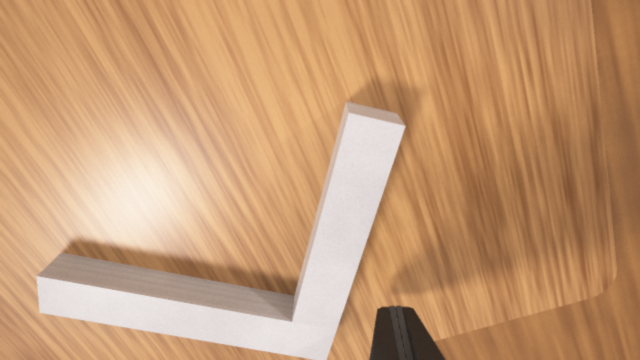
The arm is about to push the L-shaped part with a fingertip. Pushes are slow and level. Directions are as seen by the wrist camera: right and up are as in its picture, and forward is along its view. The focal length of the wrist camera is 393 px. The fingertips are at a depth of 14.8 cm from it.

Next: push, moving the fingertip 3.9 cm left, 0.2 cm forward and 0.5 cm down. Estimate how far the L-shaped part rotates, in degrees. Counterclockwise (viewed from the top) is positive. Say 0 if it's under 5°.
-14
